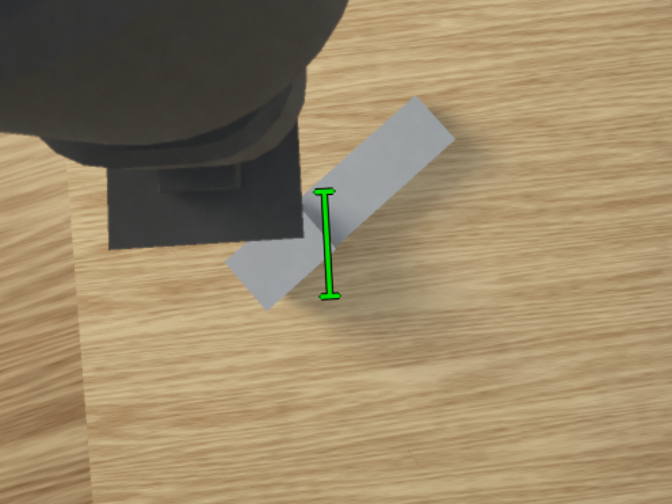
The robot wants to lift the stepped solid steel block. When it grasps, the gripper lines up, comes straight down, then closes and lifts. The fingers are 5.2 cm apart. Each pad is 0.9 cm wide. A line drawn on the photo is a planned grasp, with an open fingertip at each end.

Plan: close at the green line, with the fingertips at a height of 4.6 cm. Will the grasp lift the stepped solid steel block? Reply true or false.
false
